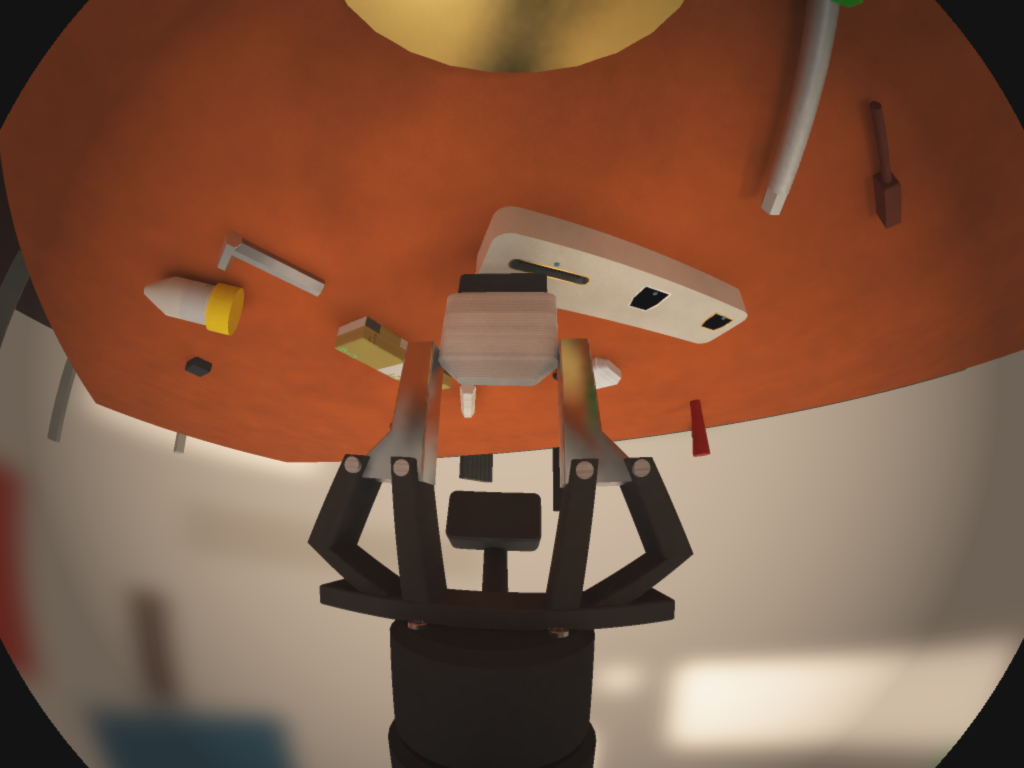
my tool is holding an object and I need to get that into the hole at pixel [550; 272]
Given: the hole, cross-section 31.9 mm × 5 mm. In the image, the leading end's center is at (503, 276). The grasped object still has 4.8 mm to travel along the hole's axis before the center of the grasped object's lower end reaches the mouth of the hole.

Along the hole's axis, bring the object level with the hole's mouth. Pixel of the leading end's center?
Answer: (503, 266)

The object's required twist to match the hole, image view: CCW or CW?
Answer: CW

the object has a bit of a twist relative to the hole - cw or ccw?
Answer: ccw

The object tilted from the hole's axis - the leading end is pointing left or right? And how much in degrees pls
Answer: right, 1°

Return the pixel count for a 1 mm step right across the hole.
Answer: 2.7

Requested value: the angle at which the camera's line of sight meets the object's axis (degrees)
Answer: 51°

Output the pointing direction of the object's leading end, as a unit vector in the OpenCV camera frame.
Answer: [0.04, -0.93, 0.38]

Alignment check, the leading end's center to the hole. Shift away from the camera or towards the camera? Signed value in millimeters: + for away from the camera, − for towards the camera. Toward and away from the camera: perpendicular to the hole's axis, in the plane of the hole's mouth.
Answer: +3.8

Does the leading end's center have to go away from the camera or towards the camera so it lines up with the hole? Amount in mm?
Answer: away, 3.8 mm

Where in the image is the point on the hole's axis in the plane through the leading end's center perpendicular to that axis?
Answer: (551, 282)

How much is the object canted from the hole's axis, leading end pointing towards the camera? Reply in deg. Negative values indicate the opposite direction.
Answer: -1
